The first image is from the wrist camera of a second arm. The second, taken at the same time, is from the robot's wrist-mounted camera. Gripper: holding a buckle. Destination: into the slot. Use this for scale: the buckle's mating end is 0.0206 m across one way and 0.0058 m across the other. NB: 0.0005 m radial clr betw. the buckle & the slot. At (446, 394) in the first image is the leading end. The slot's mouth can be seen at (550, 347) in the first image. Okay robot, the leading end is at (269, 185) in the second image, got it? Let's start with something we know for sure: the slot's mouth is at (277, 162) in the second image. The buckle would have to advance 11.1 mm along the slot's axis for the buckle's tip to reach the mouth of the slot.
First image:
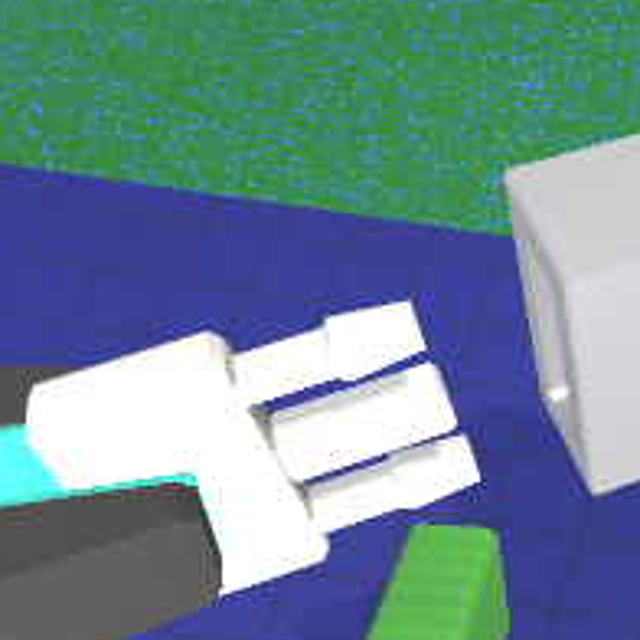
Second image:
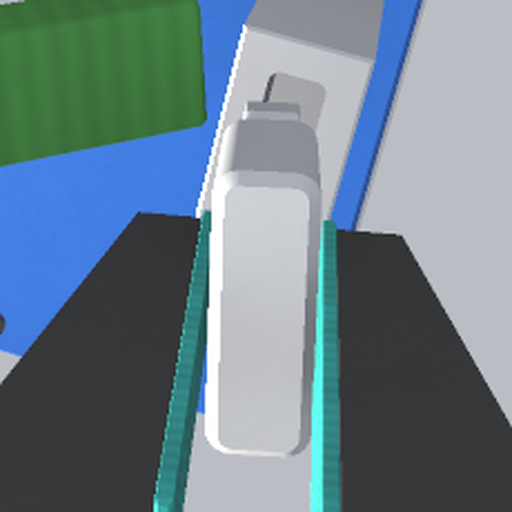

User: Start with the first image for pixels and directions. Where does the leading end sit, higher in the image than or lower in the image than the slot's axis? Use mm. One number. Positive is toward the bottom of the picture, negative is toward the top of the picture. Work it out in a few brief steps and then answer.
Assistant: Leading end at (446, 394), slot at (550, 347)
Gap along the axis ≈ 11.1 mm
Pushed straight in, it lands at (552, 360)
Its miss has a component of 12.4 px toward the bottom of the picture
Scale that way ≈ 10.42 px/mm
Offset = 12.4 / 10.42 = 1.2 mm
Answer: +1.2
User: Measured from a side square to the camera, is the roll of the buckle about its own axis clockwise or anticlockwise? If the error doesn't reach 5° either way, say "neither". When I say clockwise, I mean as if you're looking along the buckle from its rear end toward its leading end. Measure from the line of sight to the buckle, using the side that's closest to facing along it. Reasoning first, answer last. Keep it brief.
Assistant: Across its leading end, its midline runs from (413, 314) to (476, 464)
Square to the camera, that would run from (410, 300) to (481, 483)
So it's rolled about 35° clockwise
Answer: clockwise
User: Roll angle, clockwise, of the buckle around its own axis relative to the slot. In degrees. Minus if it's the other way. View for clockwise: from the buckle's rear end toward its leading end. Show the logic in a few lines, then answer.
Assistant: Across its leading end, its midline runs from (413, 314) to (476, 464)
Matched to the slot, that would run from (417, 328) to (471, 451)
So it's rolled about 12° anticlockwise
Answer: -12
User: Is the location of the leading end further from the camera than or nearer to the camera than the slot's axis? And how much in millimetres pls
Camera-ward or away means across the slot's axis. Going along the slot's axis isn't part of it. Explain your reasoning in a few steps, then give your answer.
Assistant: The first image: leading end at (446, 394), slot at (550, 347)
The second image: leading end at (269, 185), slot at (277, 162)
Let g be the gap along the axis, d the offset away from the first image's camera, and s the offset downward in the first image
s ≈ 1.2 mm
In the first image it looks 11.2 mm out along the axis: 0.98 g + 0.18 d = 11.2
In the second image it looks 2.6 mm out along the axis: 0.39 g - 0.7 d - 0.6 s = 2.6
Solving: g = 11.2 mm, d = 1.5 mm
Answer: further, 1.5 mm
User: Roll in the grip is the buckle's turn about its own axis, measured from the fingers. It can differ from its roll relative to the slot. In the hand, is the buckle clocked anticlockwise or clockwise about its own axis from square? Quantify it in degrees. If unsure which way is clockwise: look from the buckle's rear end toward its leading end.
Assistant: anticlockwise, 2°
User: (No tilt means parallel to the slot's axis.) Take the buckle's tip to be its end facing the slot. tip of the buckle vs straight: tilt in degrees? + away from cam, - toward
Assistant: -8°
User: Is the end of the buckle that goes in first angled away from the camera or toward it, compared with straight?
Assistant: toward
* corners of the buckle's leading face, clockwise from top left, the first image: (408, 298), (470, 447), (481, 481), (418, 331)
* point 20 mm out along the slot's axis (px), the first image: (353, 410)
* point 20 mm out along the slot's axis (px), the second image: (253, 236)
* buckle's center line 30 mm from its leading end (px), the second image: (263, 300)
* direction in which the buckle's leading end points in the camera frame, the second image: [0.06, -0.16, 0.99]
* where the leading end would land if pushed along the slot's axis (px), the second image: (281, 148)
